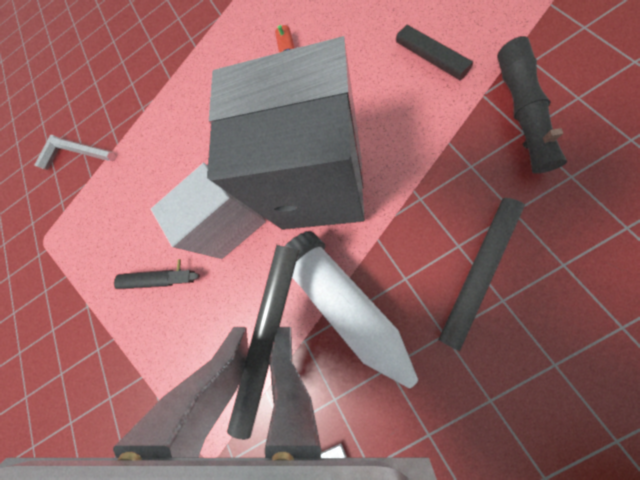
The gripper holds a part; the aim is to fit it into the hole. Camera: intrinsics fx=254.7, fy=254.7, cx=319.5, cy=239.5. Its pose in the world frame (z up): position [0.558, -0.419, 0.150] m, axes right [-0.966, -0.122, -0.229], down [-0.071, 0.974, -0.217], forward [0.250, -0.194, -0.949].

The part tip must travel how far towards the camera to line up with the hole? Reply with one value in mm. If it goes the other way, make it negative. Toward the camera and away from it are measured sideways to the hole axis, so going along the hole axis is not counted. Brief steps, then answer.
Tip at (288, 247), hole at (285, 208)
Gap along the axis ≈ 19.7 mm
Pushed straight in, it lands at (287, 205)
Its miss has a component of 3.2 px nearer to the camera
Scale that way ≈ 0.76 px/mm
Offset = 3.2 / 0.76 = 4.2 mm
Answer: -4.2
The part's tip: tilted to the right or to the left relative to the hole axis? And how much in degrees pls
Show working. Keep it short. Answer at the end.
Tip at (288, 247)
50 mm back along its center line: (258, 358)
If it were straight, that would be at (288, 369)
The difference has a component of 31.3 px to the left
At about 2.44 px/mm, that's 31.3 / 2.44 = 12.8 mm
Its tail end leans asin(12.8 / 50) = 15° that way, so its tip points to the right
Answer: Right, 15°
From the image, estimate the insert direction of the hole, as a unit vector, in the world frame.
[0.16, -0.99, 0.00]
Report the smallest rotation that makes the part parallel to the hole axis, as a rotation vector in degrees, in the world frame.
[6, 1, 18]
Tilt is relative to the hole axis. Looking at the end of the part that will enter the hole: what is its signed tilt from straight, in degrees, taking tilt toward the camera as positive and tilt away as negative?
13°
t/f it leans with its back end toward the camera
false
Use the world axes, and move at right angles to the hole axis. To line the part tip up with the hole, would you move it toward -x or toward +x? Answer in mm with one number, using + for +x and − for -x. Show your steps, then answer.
Move to the right ≈ -1.1 mm, along [-0.92, -0.15, -0.35]
Move further from the camera ≈ 4.3 mm, along [0.35, 0.06, -0.94]
x: -1.1 × -0.92 + 4.3 × 0.35 = 2.5 mm
Answer: 2.5
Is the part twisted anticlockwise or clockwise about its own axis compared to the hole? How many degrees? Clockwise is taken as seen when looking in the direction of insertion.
Clockwise, 13°
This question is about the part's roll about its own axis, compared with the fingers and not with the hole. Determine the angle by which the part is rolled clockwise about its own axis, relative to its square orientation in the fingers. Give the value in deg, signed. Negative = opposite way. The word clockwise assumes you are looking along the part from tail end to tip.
-1
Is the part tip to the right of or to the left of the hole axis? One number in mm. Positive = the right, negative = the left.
1.1
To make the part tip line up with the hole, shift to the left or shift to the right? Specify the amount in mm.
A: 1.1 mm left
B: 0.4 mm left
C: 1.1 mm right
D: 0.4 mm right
A
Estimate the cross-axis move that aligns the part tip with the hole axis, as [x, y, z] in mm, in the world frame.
[2.5, 0.4, -3.6]
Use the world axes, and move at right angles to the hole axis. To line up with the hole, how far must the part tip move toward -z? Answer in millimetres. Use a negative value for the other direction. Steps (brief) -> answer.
Move to the right ≈ -1.1 mm, along [-0.92, -0.15, -0.35]
Move further from the camera ≈ 4.3 mm, along [0.35, 0.06, -0.94]
z: -1.1 × -0.35 + 4.3 × -0.94 = -3.7 mm
Answer: 3.7
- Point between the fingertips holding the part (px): (263, 341)
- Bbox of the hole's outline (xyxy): [274, 206, 296, 211]
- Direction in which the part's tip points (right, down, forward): [0.25, -0.97, 0.05]
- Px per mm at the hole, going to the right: 2.1
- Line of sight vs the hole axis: 70°
